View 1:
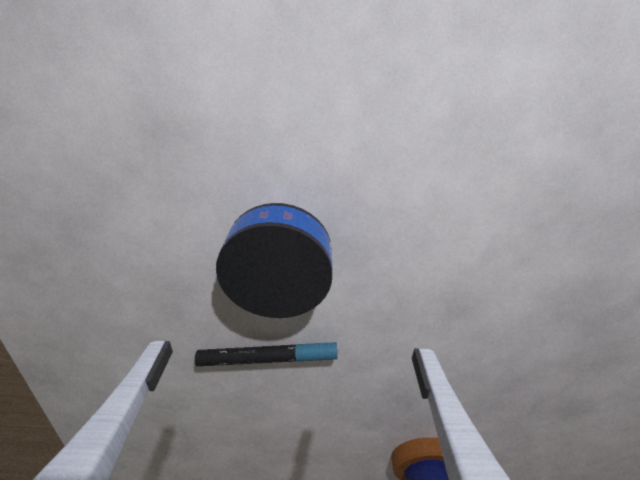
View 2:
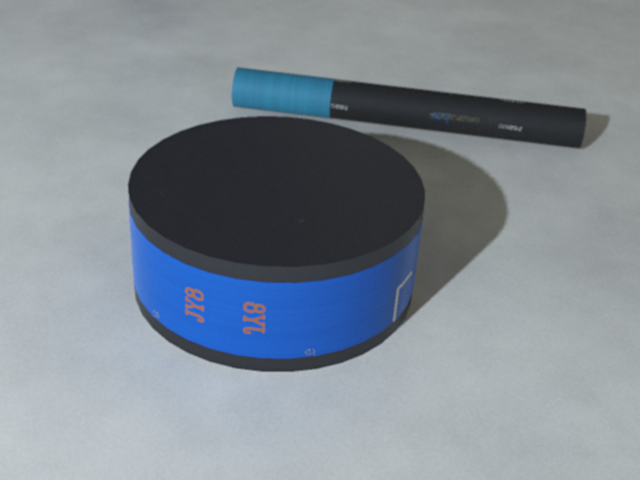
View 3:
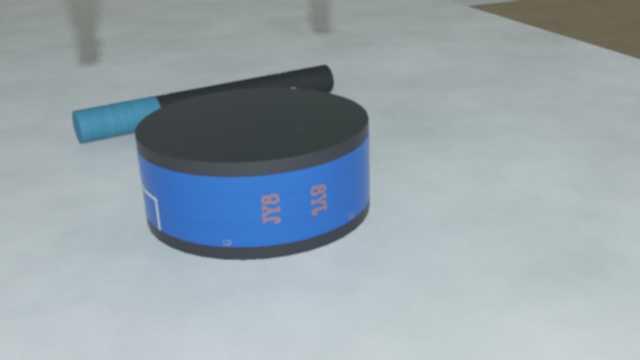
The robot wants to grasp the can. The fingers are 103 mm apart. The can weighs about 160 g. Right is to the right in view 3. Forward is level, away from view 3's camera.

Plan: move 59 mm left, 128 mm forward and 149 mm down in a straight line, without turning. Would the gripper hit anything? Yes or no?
Yes
